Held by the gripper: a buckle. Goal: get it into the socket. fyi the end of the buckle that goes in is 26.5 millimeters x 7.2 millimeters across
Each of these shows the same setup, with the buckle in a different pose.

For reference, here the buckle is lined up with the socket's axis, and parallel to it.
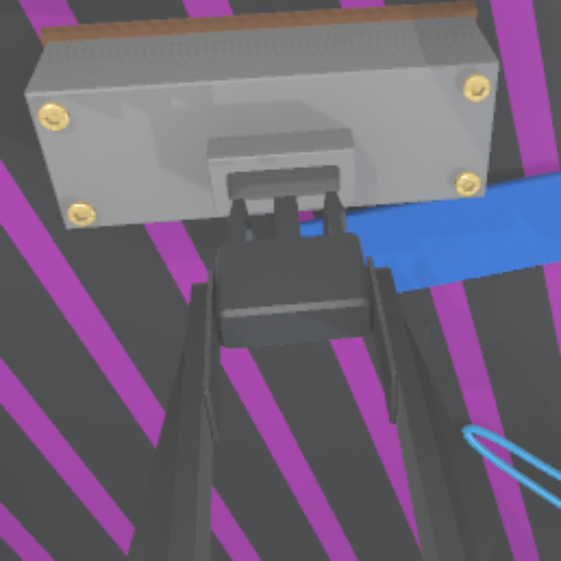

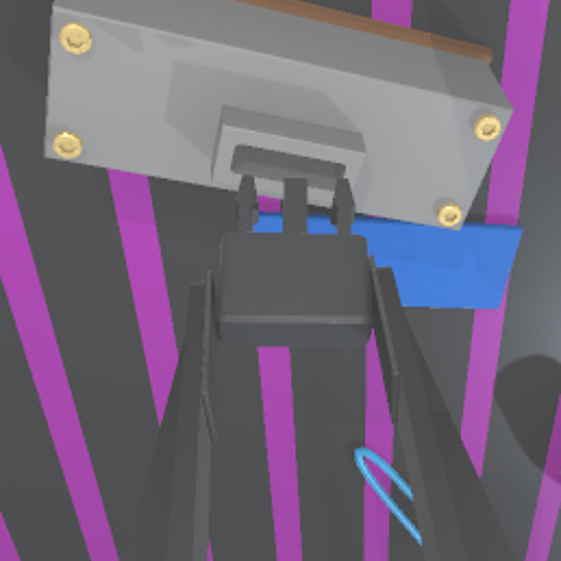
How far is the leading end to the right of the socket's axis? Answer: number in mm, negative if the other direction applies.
1.0

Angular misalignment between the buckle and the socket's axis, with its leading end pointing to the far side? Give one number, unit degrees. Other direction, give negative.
-11.1

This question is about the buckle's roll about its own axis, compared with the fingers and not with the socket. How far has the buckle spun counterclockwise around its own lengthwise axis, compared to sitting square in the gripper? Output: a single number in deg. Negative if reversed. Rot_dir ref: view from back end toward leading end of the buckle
-4.0

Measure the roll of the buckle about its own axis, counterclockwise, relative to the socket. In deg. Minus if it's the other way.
12.8

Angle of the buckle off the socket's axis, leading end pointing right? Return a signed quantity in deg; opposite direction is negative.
4.5

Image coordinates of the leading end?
(295, 188)

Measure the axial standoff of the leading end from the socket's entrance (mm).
13.2

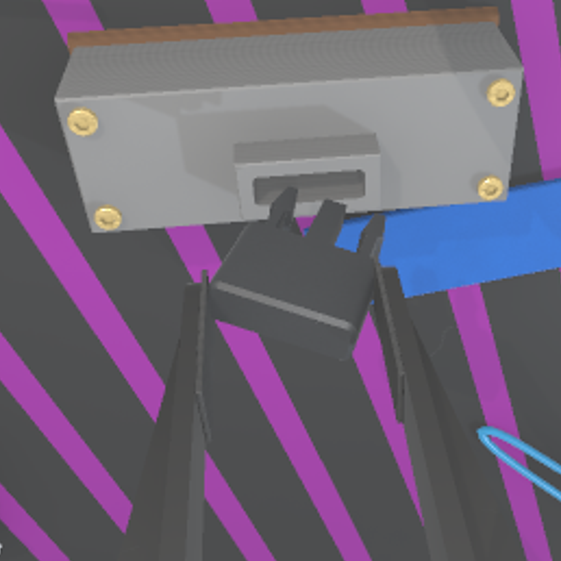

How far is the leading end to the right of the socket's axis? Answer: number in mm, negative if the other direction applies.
4.8

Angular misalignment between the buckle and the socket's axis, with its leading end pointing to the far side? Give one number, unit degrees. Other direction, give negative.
4.4

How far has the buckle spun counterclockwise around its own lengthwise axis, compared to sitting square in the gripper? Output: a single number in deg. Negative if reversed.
-12.3

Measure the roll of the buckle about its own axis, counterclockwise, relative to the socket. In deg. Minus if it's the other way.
-11.8

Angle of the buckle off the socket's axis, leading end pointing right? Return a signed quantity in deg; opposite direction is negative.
20.3

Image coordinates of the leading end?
(334, 213)

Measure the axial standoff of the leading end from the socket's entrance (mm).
12.4

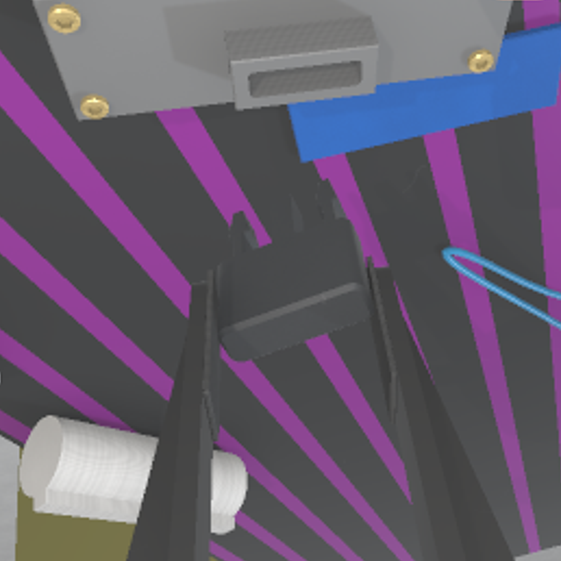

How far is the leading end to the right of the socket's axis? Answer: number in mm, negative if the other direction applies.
-10.9

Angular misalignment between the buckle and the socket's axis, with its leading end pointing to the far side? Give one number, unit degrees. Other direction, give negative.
20.0

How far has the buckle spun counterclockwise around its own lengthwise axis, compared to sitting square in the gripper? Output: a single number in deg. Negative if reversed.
19.0

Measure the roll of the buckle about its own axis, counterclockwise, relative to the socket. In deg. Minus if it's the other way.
19.0

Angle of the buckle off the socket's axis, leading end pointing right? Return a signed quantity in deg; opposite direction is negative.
2.6

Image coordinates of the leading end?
(285, 207)

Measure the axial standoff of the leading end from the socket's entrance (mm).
29.1

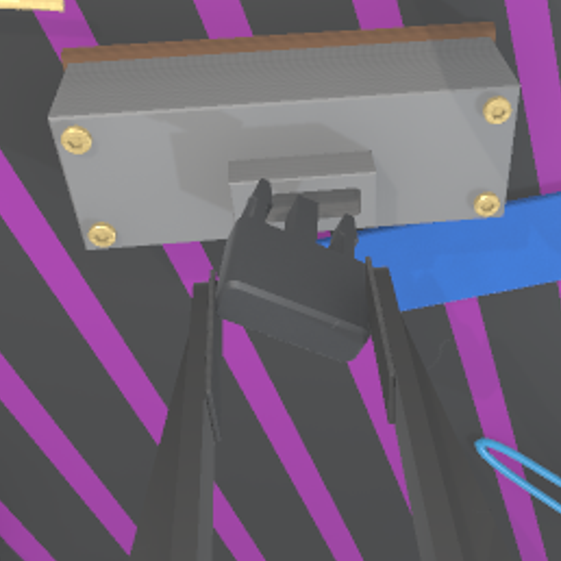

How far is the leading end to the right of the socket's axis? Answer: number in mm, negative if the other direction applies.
-0.7

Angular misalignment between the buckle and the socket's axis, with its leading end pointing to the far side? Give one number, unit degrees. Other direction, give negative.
1.6

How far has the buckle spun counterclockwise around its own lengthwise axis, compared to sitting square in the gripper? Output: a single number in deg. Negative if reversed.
-27.7

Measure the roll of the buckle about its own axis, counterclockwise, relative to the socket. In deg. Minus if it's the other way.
-27.7

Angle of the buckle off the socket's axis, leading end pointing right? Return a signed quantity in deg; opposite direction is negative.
6.5

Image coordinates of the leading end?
(302, 209)

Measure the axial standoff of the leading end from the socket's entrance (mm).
7.1

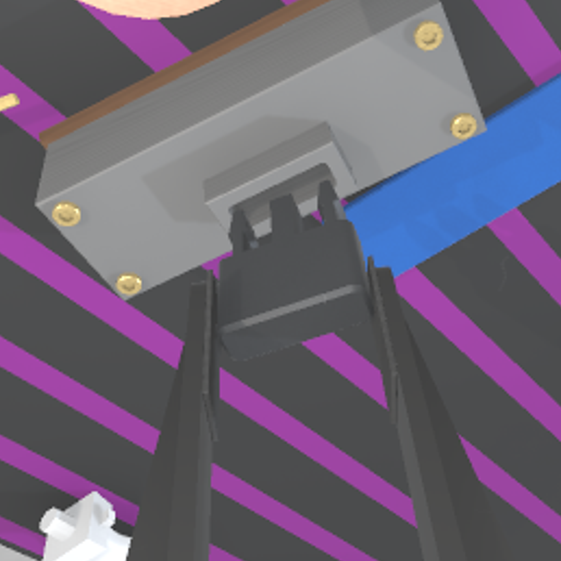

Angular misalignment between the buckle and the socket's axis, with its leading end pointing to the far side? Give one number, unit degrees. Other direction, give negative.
1.5

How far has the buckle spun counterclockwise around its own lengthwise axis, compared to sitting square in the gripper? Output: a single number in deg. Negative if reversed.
17.1

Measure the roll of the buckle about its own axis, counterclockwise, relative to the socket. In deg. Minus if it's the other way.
-5.7

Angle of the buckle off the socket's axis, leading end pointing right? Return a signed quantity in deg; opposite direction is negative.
3.5

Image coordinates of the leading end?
(285, 207)

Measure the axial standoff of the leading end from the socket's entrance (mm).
13.3

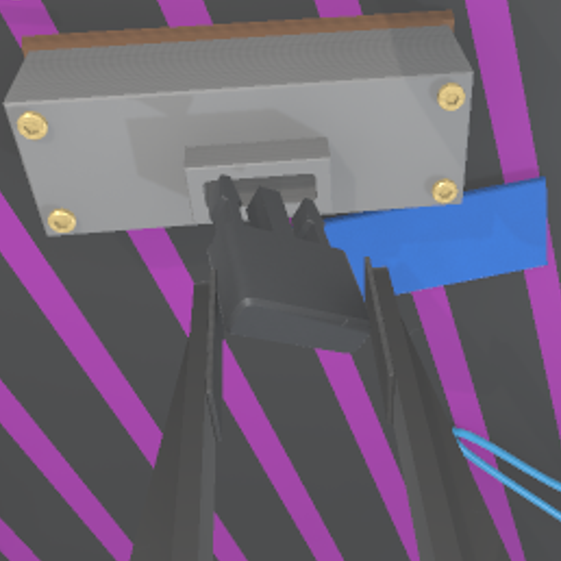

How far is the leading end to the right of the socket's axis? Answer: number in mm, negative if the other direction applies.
0.3

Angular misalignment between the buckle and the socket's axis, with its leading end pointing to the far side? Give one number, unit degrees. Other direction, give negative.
-5.9

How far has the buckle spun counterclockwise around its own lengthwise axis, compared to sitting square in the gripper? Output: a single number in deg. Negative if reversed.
-31.1

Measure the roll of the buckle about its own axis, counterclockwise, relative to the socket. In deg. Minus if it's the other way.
-30.6

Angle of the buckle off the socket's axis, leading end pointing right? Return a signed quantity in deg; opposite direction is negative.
-9.6

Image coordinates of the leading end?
(262, 199)

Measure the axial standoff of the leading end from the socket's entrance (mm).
12.4
